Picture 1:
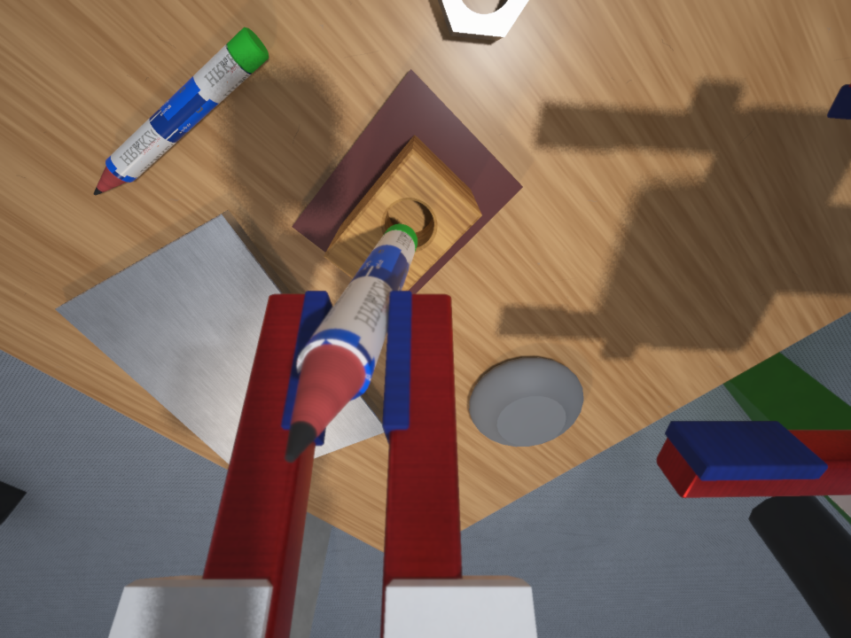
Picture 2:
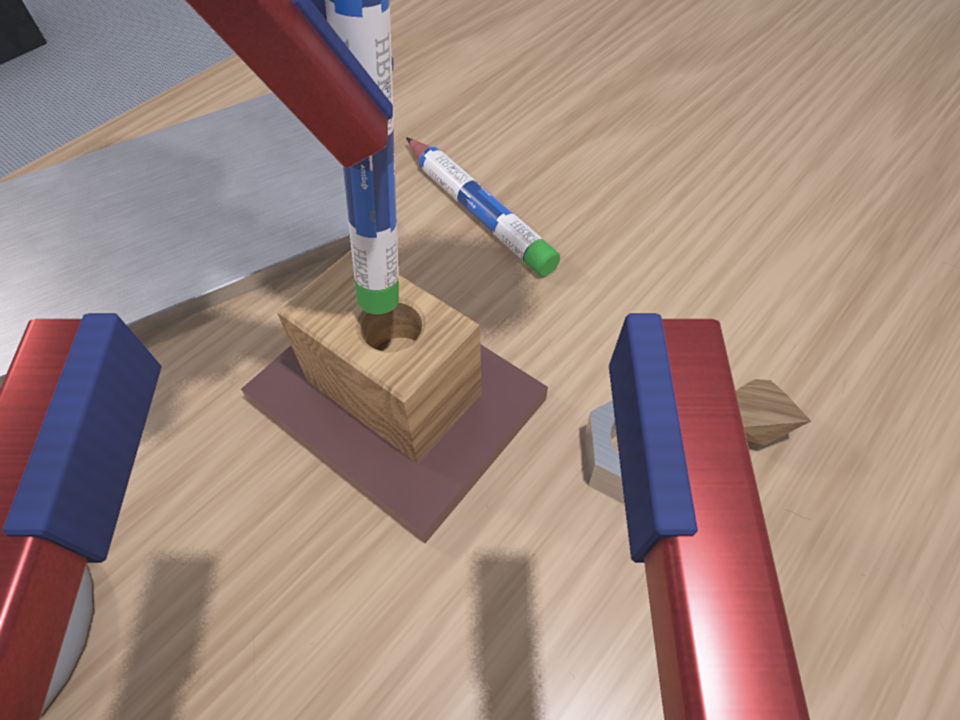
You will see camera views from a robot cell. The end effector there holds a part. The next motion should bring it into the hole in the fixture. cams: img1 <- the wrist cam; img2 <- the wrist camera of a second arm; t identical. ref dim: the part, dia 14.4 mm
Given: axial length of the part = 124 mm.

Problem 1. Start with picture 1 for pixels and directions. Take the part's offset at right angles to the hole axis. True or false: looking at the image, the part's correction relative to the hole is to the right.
True
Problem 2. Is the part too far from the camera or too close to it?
Too far from the camera, by 3.6 mm.
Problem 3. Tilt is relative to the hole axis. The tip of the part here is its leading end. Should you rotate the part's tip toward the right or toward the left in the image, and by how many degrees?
Toward the left, 5°
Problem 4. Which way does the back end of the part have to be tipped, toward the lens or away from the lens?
Away from the lens
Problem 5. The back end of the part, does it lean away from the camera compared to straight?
No
